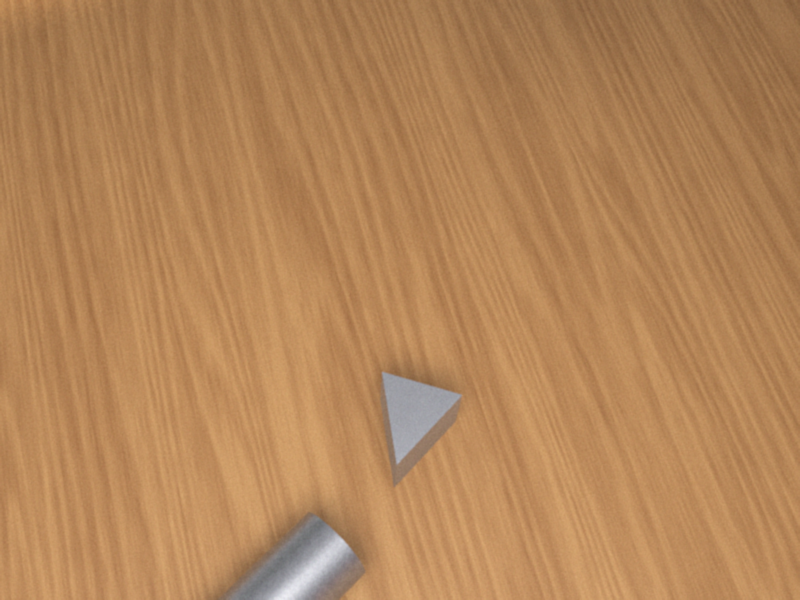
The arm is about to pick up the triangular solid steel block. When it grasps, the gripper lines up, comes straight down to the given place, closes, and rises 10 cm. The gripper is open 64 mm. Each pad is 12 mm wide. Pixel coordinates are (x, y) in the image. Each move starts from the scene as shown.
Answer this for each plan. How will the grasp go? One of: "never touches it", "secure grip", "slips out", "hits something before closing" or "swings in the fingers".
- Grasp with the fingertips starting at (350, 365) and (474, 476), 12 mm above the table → secure grip
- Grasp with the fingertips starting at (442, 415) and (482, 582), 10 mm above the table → hits something before closing
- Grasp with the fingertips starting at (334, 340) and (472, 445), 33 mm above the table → never touches it
